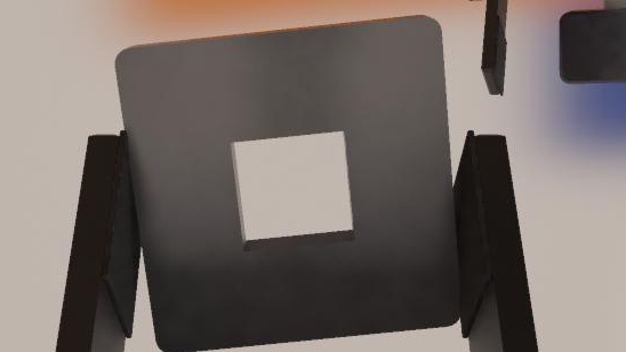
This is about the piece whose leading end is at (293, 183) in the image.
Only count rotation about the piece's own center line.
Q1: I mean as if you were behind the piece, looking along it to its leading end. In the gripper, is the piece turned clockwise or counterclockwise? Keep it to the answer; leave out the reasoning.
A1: counterclockwise
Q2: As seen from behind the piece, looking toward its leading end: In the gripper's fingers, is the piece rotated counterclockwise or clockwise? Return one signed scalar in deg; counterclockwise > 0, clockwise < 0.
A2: +6
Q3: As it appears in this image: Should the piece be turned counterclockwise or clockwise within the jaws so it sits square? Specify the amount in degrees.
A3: 6 deg clockwise
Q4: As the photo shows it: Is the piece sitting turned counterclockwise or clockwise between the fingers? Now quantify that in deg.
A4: 6 deg counterclockwise
